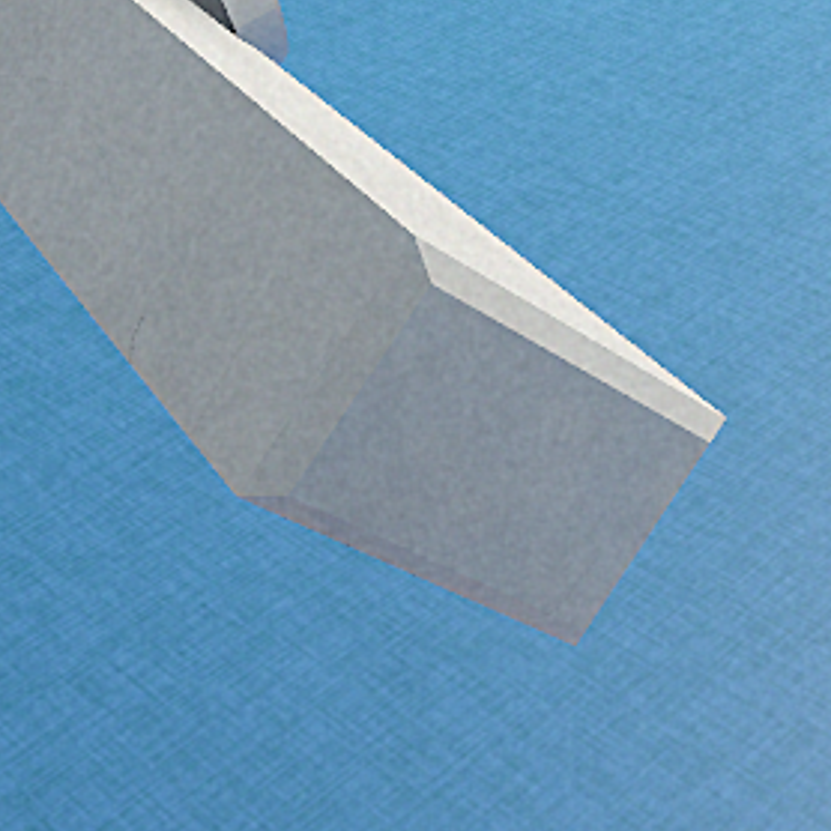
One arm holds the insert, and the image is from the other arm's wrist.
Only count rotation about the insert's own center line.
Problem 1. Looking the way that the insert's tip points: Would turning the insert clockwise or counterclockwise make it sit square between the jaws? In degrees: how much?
Counterclockwise, 30 degrees
